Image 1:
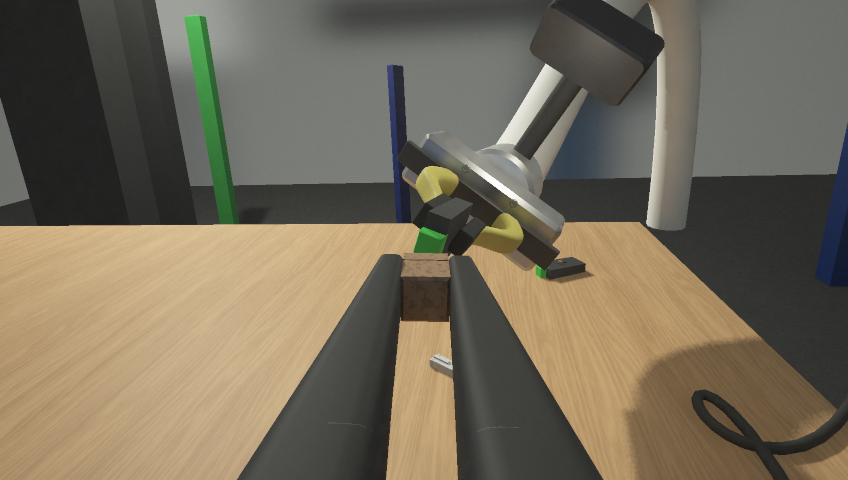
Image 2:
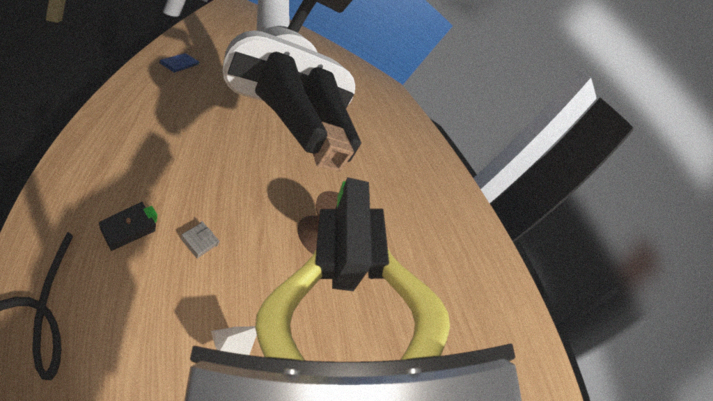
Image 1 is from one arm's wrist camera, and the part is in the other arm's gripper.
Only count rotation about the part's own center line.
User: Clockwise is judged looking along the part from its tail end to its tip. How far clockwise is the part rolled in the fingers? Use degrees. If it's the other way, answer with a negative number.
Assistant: 17
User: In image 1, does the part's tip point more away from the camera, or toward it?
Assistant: toward
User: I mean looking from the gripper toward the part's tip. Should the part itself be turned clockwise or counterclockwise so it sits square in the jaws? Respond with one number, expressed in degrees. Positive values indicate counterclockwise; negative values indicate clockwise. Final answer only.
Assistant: 17
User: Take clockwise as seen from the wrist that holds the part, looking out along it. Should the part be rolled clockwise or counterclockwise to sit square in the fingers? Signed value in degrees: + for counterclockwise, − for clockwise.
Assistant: 17
